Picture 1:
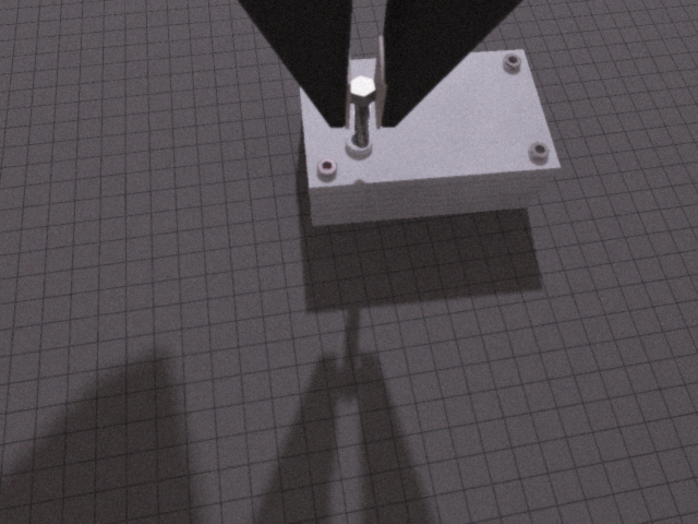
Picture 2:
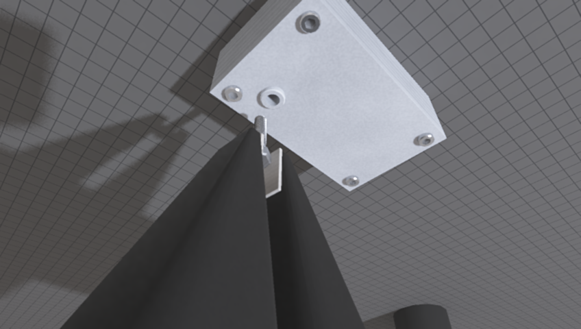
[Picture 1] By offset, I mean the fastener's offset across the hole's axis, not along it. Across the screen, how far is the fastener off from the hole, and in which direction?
0.9 mm to the right

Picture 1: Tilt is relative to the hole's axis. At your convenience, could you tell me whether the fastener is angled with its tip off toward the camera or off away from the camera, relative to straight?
Toward

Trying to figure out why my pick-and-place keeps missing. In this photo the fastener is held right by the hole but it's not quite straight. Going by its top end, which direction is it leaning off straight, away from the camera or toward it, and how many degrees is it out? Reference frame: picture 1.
Away from the camera, 5°

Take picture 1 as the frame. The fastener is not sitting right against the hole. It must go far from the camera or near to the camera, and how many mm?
Far from the camera, by 5.0 mm.

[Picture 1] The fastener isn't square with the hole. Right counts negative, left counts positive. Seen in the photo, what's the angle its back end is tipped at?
4°

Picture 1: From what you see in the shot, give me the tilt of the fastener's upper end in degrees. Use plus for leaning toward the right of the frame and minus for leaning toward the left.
-4°
